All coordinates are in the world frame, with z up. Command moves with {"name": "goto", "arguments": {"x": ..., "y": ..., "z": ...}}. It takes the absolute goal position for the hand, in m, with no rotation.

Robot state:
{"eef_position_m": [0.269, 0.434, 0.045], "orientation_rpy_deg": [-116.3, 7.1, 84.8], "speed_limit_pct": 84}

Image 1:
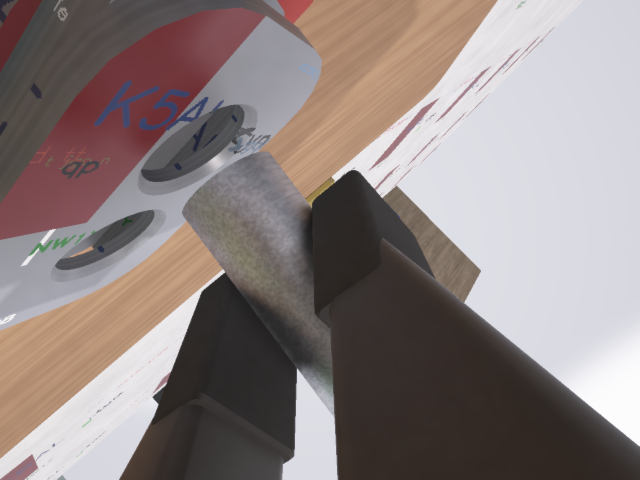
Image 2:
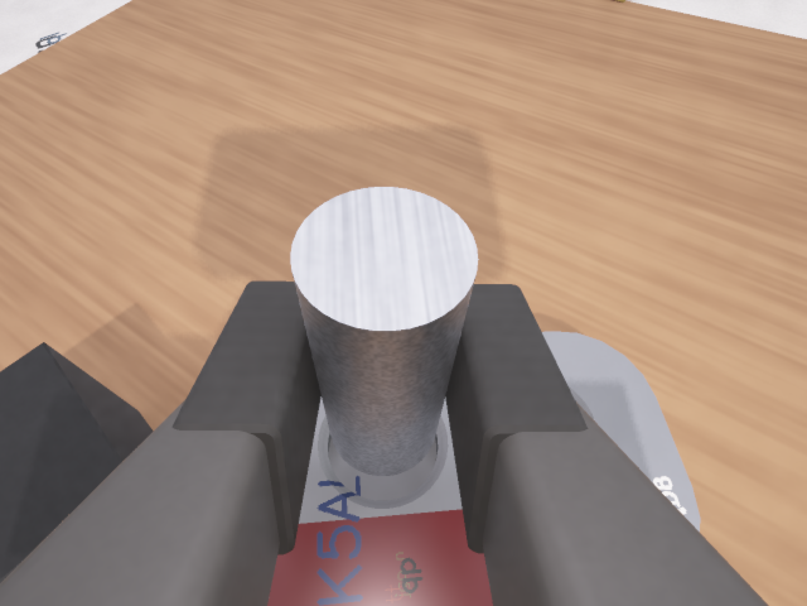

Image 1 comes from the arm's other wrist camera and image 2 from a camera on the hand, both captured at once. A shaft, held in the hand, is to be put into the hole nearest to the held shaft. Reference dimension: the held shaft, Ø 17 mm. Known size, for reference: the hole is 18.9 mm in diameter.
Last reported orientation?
[-116.3, 7.1, 84.8]
